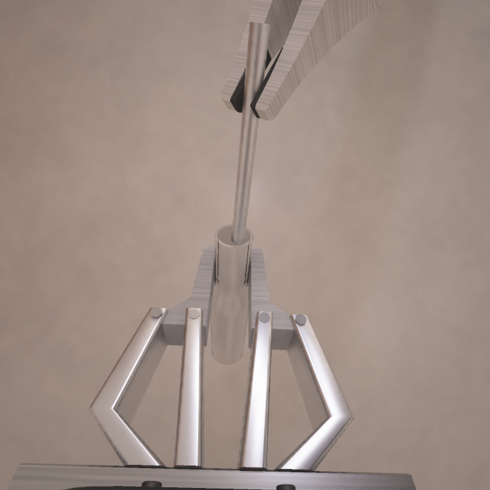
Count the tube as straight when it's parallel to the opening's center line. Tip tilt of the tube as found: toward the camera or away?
As found, the tip is tilted 2° toward the camera.
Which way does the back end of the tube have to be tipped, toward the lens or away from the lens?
Toward the lens
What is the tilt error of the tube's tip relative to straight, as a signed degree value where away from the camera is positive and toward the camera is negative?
-2°
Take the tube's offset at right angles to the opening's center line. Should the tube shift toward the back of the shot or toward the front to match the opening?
Toward the back
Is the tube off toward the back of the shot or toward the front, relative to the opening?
Toward the front
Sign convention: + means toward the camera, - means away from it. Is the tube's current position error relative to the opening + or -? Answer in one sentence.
The error is +.
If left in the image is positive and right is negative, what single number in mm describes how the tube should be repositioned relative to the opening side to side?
+2 mm
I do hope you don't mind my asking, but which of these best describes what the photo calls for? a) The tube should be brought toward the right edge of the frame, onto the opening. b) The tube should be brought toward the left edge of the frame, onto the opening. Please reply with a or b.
b
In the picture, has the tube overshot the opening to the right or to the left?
It has overshot to the right.
